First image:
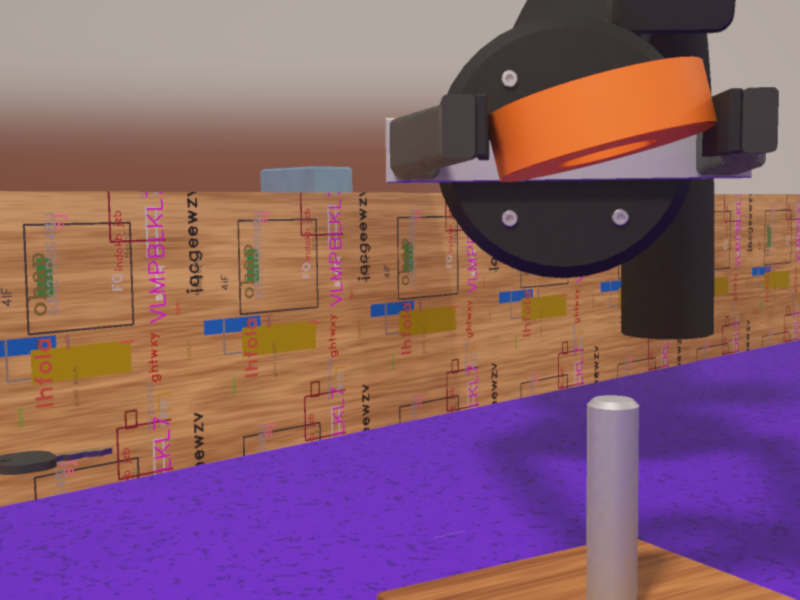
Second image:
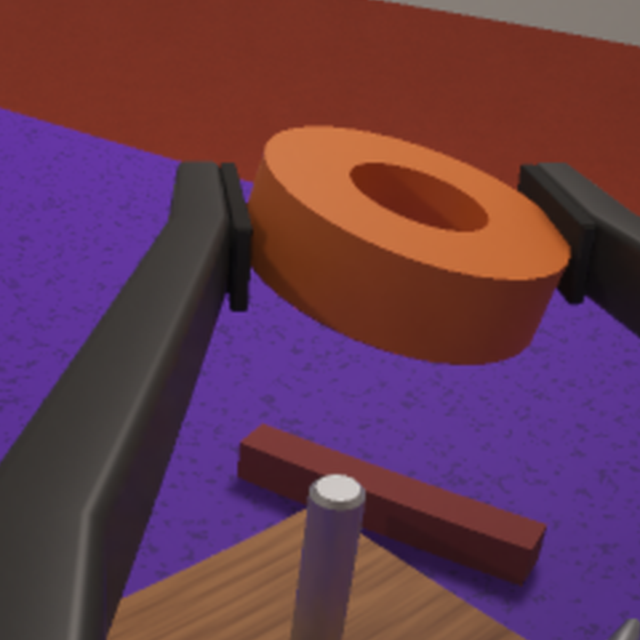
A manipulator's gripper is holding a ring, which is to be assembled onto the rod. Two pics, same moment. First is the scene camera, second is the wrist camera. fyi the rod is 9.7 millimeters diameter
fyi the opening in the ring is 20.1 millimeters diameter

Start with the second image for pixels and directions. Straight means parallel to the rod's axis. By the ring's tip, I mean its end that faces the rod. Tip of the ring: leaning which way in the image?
Left
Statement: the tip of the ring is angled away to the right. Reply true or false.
false
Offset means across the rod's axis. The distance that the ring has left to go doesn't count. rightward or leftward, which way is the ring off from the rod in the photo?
rightward
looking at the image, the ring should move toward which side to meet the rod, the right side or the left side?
the left side
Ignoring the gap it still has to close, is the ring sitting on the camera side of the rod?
Yes
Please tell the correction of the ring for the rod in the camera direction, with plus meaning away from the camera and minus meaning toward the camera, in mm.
+14 mm
